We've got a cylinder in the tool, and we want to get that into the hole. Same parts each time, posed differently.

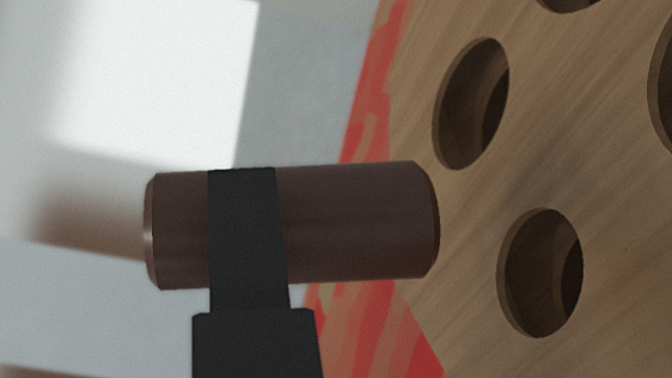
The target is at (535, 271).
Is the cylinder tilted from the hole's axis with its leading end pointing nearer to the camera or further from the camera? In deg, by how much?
9° nearer
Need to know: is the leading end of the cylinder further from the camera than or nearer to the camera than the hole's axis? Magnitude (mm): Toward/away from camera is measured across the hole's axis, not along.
7.8 mm further
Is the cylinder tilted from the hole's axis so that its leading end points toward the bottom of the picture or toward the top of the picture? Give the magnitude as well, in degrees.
14° up

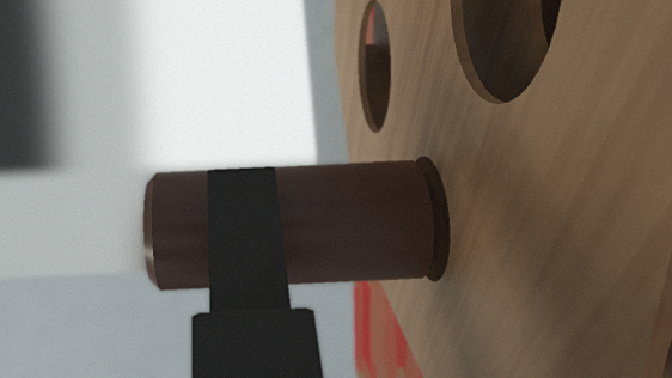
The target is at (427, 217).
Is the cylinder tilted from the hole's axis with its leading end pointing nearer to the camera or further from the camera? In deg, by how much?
0°
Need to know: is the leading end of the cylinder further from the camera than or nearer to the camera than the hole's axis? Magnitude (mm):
0.0 mm
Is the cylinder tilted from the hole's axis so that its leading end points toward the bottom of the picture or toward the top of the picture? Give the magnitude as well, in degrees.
0°

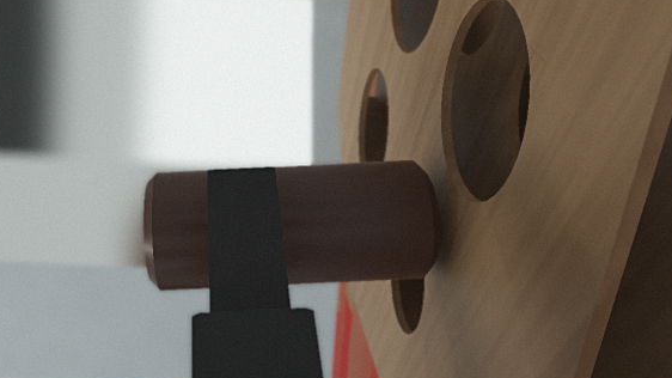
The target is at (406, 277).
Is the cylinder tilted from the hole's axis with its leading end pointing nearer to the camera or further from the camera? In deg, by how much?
1° nearer
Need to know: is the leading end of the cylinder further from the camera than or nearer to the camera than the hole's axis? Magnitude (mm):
20.9 mm nearer
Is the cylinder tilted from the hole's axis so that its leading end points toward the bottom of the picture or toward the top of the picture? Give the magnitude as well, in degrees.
5° up

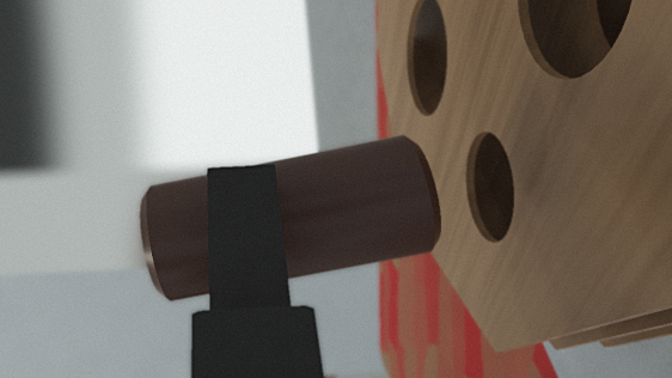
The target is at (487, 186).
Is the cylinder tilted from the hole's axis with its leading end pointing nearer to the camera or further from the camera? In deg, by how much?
4° nearer
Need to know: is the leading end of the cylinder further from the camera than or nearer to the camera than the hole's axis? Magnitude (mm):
18.7 mm nearer
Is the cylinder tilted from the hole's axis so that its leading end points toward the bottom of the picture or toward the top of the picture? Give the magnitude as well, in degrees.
8° up

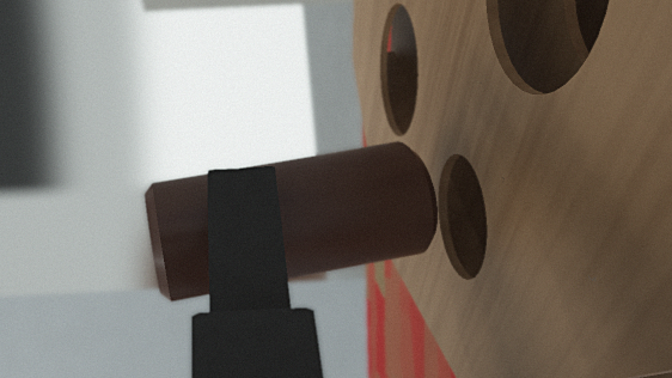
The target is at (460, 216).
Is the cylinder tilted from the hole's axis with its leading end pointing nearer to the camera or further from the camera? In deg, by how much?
6° further
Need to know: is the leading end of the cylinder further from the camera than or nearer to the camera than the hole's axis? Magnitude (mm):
4.0 mm further
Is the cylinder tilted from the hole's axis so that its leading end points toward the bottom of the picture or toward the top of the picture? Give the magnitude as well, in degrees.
7° up

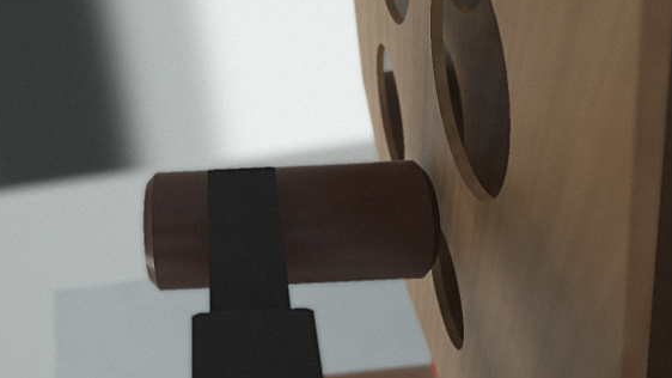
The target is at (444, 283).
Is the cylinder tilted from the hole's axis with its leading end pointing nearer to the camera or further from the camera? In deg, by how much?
8° further
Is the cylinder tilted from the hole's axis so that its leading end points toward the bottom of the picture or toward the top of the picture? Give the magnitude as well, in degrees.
4° down

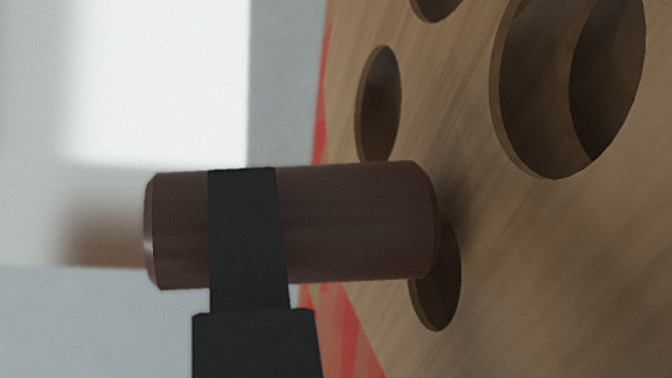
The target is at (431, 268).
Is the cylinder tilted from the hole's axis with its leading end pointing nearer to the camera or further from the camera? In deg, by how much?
8° nearer
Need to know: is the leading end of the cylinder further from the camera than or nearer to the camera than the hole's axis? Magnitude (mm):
5.5 mm nearer
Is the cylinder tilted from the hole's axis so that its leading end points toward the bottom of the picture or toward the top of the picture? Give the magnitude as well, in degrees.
5° up
